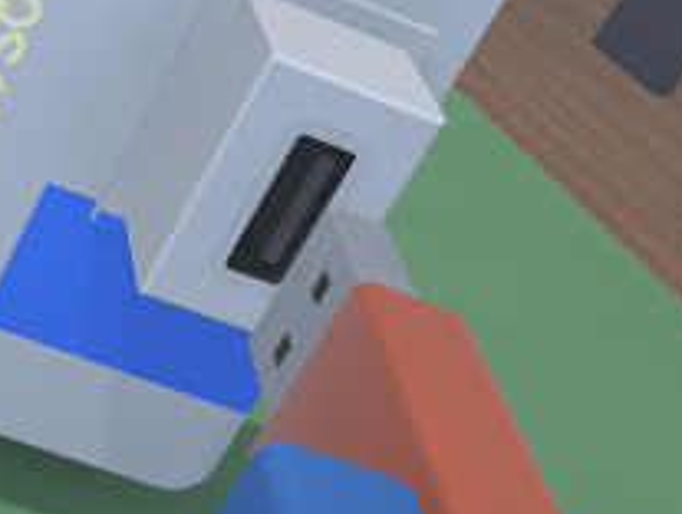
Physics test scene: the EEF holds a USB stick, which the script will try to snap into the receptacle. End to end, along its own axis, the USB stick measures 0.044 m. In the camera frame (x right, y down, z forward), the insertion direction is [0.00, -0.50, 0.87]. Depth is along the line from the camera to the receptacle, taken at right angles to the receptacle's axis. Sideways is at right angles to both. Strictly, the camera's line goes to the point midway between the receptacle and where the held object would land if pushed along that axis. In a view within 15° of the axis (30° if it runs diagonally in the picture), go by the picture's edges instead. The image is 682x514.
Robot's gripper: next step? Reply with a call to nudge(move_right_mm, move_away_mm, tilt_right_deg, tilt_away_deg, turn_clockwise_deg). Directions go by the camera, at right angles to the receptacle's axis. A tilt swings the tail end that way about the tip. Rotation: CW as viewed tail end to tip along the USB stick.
nudge(0.0, 0.1, 0, 0, 0)
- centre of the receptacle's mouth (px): (289, 211)
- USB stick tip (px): (315, 284)
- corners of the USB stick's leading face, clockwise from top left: (328, 203), (387, 225), (302, 361), (245, 341)
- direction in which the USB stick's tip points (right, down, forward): [-0.01, -0.50, 0.87]
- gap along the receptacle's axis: 0.0104 m
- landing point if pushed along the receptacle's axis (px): (288, 211)
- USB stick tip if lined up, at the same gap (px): (315, 285)
